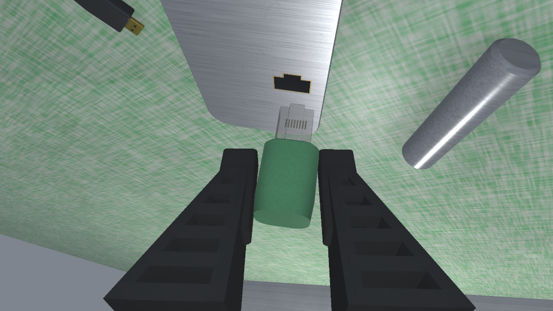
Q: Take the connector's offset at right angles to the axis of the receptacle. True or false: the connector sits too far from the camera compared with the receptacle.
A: True

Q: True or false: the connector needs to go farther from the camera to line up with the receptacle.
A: False

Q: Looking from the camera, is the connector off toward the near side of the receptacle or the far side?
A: Far side

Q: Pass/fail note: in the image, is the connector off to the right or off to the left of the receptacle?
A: Off to the right

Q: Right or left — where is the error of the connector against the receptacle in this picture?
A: Right

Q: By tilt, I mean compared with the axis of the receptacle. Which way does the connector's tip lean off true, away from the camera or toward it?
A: Away
